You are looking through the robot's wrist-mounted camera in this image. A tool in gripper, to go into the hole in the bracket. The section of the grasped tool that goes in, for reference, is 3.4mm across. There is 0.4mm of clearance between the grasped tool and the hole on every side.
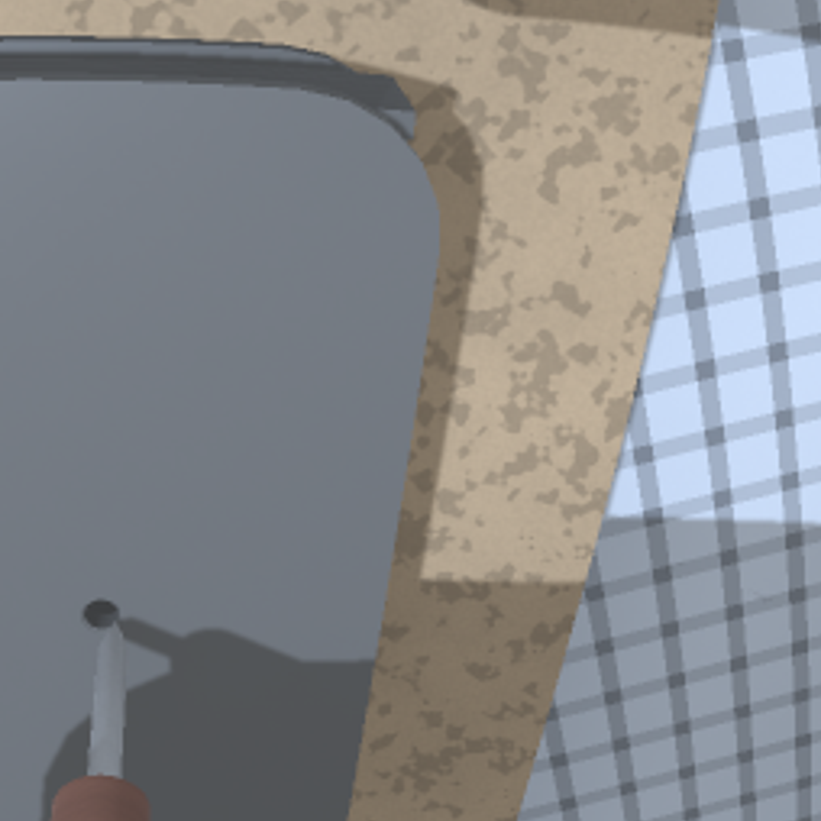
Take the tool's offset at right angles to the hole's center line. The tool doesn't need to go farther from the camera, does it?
No, it doesn't.

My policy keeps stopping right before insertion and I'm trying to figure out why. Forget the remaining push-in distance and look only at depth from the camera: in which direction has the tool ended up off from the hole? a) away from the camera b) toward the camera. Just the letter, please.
a

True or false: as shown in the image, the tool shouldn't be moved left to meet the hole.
False

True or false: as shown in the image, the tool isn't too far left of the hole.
True

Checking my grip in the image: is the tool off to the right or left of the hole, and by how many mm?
Right, 1.6 mm
